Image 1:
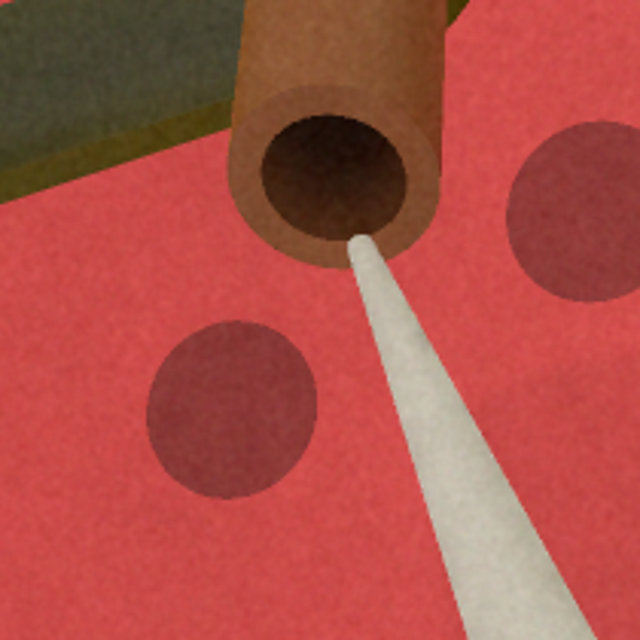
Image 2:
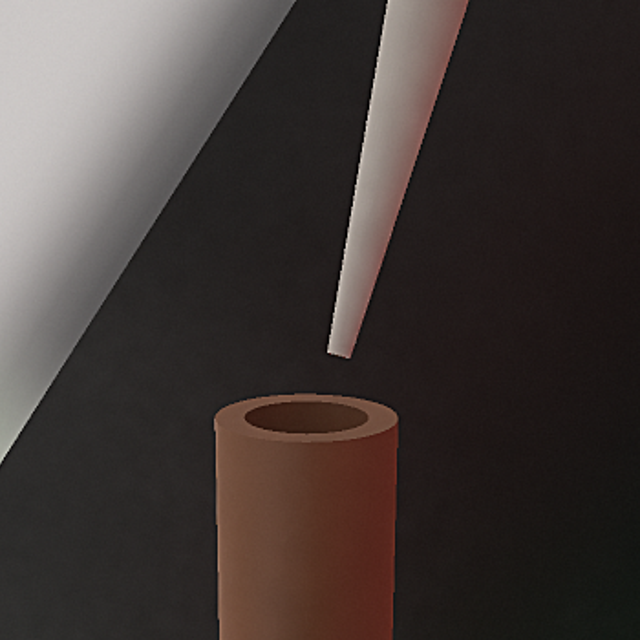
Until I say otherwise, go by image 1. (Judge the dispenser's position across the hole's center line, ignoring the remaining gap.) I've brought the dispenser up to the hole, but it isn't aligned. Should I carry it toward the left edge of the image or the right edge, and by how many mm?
The left edge, 1.9 mm
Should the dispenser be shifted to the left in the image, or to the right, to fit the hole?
It should be shifted to the left.
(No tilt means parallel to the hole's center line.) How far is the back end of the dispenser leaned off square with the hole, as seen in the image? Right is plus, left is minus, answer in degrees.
19°
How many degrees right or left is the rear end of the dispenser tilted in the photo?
19° right.
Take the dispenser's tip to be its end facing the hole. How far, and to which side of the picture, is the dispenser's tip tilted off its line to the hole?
19° to the left
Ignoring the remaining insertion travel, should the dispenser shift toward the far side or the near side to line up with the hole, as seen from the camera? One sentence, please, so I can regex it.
It should shift toward the near side.
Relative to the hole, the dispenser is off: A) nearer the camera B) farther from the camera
B
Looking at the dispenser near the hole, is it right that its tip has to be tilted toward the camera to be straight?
No
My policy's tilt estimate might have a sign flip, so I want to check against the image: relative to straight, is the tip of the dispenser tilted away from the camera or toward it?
The tip is tilted toward the camera.
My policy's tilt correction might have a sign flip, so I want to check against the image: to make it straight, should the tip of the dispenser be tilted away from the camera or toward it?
The tip should be tilted away from the camera.
